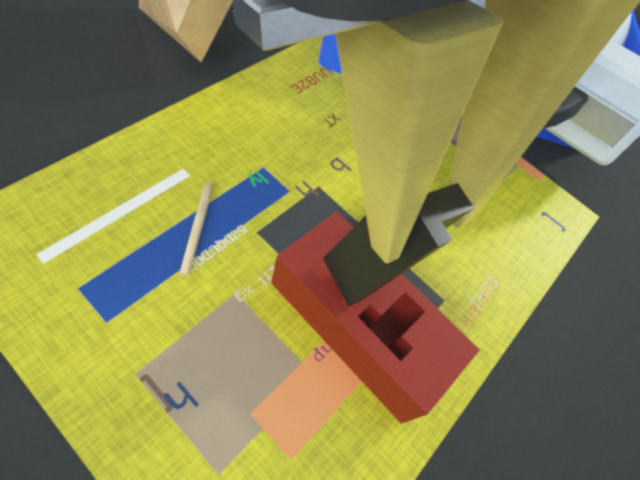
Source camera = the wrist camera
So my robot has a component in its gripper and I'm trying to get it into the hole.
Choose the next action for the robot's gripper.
Tilt the component's tail end 11.7° left and 2.3° up in the image, pivoting on its leading end. Roll it 14.0° counterclockwise, as seen from its tail end. Move the component 17.7 mm right and 17.7 mm down in the image. Then push it straight in.
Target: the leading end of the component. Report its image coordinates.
[356, 273]
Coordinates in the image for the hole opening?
[397, 319]
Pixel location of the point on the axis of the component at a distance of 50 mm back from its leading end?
[426, 217]
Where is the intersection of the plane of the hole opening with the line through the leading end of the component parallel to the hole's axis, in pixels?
[354, 276]
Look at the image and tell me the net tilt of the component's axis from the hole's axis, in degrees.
11.9°
